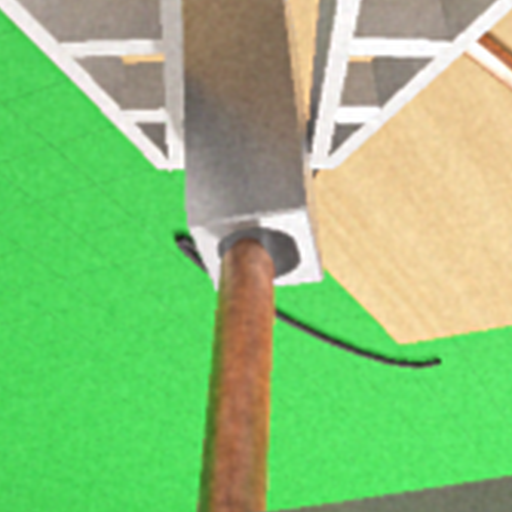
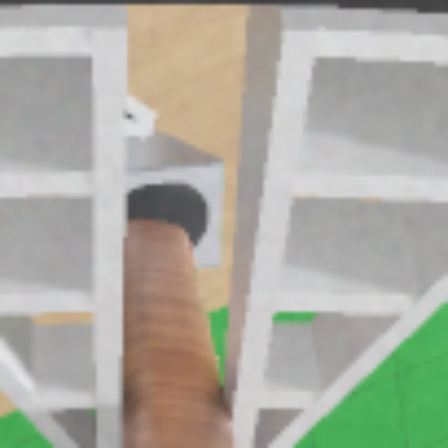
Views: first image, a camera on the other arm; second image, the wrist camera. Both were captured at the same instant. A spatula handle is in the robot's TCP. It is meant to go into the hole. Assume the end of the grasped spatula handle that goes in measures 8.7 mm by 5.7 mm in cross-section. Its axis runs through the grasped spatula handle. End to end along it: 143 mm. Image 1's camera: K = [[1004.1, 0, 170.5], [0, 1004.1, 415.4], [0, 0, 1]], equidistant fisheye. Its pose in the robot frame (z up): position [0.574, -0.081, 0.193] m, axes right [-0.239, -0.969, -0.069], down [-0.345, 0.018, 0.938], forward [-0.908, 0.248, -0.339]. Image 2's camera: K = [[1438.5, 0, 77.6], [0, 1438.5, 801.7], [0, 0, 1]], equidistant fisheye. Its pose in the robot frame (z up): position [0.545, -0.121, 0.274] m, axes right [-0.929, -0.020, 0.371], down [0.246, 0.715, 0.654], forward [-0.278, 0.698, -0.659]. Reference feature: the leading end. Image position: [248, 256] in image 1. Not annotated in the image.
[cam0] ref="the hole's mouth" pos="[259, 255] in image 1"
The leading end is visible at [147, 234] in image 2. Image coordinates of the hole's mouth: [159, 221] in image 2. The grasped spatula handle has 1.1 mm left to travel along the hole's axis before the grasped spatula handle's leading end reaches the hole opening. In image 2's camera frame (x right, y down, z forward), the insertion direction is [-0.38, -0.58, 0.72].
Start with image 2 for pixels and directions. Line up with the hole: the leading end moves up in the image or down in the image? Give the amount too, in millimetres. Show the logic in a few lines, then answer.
Leading end at [147, 234], hole at [159, 221]
Gap along the axis ≈ 1.1 mm
Pushed straight in, it lands at [143, 231]
Its miss has a component of 8.3 px down in the image
Scale that way ≈ 8.67 px/mm
Offset = 8.3 / 8.67 = 1.0 mm
Answer: Up, 1.0 mm
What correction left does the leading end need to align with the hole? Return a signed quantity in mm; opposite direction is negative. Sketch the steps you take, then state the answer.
Leading end at [147, 234], hole at [159, 221]
Gap along the axis ≈ 1.1 mm
Pushed straight in, it lands at [143, 231]
Its miss has a component of 16.3 px left
Scale that way ≈ 8.45 px/mm
Offset = 16.3 / 8.45 = 1.9 mm
Answer: -1.9
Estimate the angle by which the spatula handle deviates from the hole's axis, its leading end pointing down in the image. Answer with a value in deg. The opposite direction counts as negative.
-2
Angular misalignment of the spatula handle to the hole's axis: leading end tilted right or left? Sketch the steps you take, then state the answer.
Leading end at [147, 234]
30 mm back along its center line: [163, 338]
If it were straight, that would be at [285, 322]
The difference has a component of 111.6 px left
At about 9.96 px/mm, that's 111.6 / 9.96 = 11.2 mm
Its back end leans asin(11.2 / 30) = 22° that way, so its leading end points right
Answer: Right
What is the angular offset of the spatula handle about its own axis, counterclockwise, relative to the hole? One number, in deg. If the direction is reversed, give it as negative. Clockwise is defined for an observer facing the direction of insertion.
-9
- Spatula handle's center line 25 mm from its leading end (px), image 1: [237, 435]
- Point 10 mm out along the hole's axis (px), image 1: [265, 338]
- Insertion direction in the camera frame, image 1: [-0.02, -0.93, 0.36]
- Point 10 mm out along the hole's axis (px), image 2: [201, 246]
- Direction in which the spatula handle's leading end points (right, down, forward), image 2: [0.00, -0.65, 0.76]
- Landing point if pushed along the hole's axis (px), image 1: [247, 247]
